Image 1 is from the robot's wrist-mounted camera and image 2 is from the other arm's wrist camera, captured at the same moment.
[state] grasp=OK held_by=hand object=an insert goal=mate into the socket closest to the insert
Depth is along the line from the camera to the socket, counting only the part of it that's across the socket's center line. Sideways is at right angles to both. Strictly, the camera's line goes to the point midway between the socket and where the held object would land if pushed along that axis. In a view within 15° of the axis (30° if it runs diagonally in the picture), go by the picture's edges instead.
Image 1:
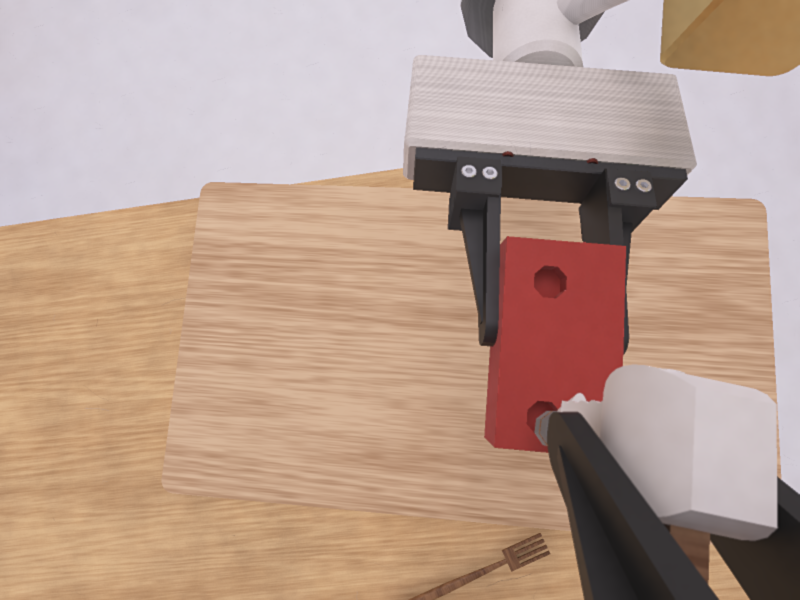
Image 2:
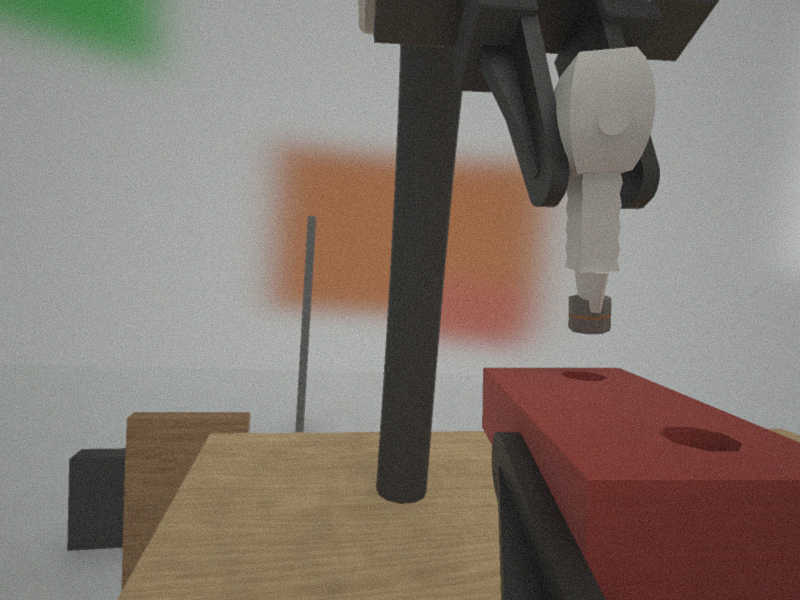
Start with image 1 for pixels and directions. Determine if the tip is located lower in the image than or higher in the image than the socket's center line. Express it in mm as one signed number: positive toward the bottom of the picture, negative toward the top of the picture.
+2.0

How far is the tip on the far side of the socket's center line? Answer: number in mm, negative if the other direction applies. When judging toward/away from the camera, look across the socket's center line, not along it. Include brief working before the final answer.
Image 1: tip at (550, 429), socket at (543, 418)
Image 2: tip at (588, 329), socket at (583, 375)
Let g be the gap along the axis, d the offset away from image 1's camera, and s the offset downward in image 1
s ≈ 2.0 mm
In image 1 it looks 2.9 mm out along the axis: 0.33 g + 0.95 d - 0.02 s = 2.9
In image 2 it looks 12.5 mm out along the axis: 0.98 g - 0.01 d + 0.21 s = 12.5
Solving: g = 12.3 mm, d = -1.2 mm
Answer: -1.2

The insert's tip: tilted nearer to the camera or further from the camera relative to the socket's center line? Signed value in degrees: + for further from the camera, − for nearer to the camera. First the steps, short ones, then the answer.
Tip at (550, 429)
50 mm back along its center line: (658, 444)
If it were straight, that would be at (643, 476)
The difference has a component of 3.5 px further from the camera
At about 5.69 px/mm, that's 3.5 / 5.69 = 0.6 mm
Its back end leans asin(0.6 / 50) = 1° that way, so its tip points nearer to the camera
Answer: -1

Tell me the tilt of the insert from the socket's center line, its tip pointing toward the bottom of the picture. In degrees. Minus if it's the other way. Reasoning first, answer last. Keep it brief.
Tip at (550, 429)
50 mm back along its center line: (658, 444)
If it were straight, that would be at (643, 476)
The difference has a component of 35.0 px toward the top of the picture
At about 5.5 px/mm, that's 35.0 / 5.5 = 6.4 mm
Its back end leans asin(6.4 / 50) = 7° that way, so its tip points toward the bottom of the picture
Answer: +7
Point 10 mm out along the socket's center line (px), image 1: (554, 423)
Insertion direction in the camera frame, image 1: [0.01, 0.12, 0.99]
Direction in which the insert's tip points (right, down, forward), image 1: [-0.06, 0.23, 0.97]
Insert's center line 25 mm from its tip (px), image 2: (591, 237)
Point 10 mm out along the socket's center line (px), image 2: (584, 339)
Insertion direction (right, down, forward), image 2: [0.00, 1.00, 0.06]
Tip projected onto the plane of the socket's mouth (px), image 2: (587, 374)
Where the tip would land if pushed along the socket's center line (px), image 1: (538, 422)

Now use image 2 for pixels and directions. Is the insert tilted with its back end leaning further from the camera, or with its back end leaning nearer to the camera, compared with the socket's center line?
Nearer

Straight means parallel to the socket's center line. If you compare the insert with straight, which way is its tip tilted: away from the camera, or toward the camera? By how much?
Away from the camera, 7 degrees
